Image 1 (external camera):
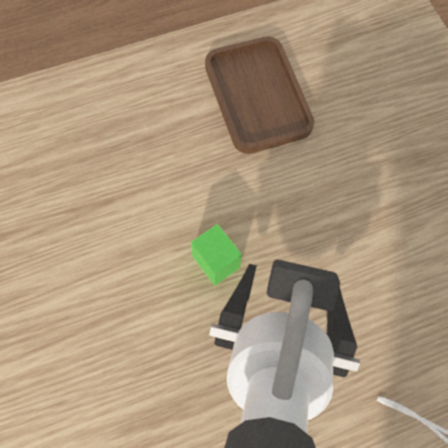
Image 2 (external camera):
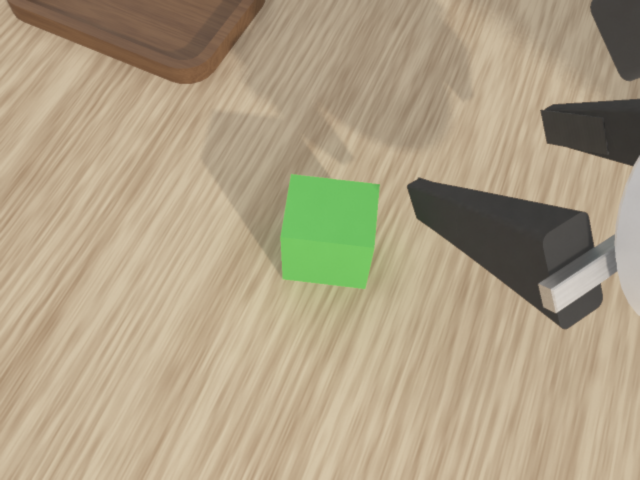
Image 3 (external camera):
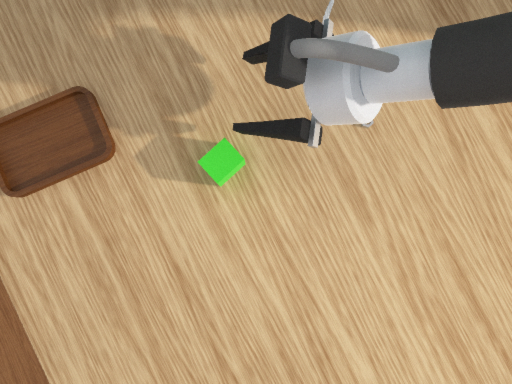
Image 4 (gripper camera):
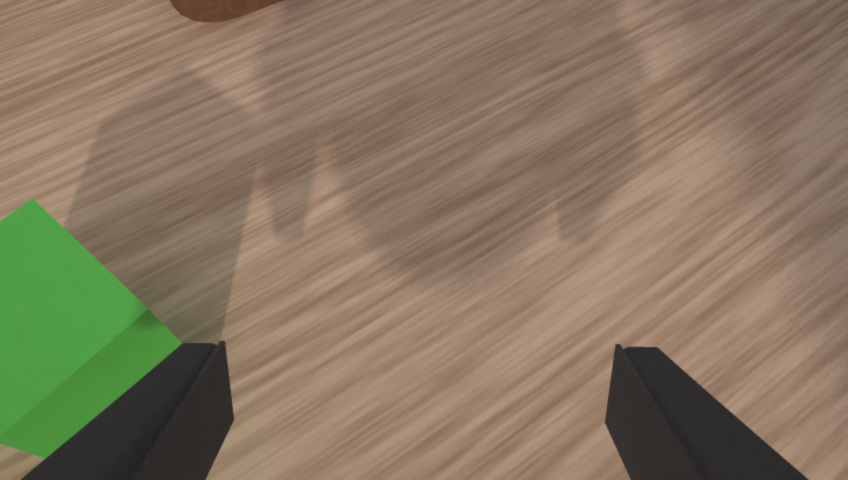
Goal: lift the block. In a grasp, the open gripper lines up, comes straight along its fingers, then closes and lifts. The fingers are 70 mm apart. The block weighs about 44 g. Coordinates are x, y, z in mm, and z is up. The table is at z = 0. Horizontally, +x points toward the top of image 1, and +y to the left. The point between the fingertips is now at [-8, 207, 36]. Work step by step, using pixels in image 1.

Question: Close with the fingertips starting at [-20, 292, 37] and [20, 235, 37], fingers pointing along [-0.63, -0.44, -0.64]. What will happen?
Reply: Open fingertips: [199, 292] and [261, 251]
Their height above the table: 37 mm
Way in: clear.
The fingers overlap it by 16 mm from their tips.
Width at the pads: 30 mm
Once gripped, the pads press on it head-on.
Weight: about 44 g
Center of mass: [216, 255]
The pads can hold that.
Answer: It's held firmly, and lifts cleanly.
